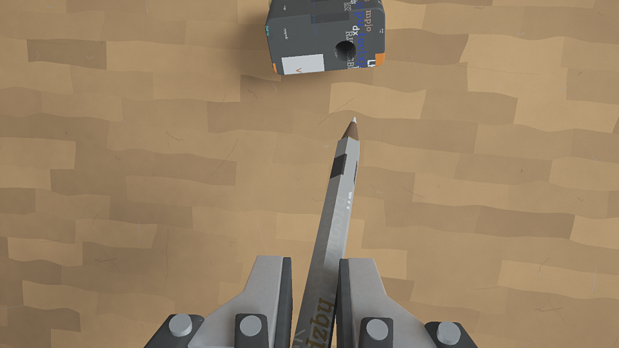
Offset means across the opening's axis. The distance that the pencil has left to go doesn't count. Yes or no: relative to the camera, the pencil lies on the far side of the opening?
Yes

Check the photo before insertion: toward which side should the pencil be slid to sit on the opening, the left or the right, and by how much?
The left, 2 mm

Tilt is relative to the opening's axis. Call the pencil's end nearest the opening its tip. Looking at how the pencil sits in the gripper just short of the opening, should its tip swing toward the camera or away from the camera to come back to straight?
Its tip should swing 3.8° toward the camera.

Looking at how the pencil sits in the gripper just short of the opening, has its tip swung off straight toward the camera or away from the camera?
Its tip has swung 3.8° away from the camera.

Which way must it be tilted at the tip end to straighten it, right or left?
left
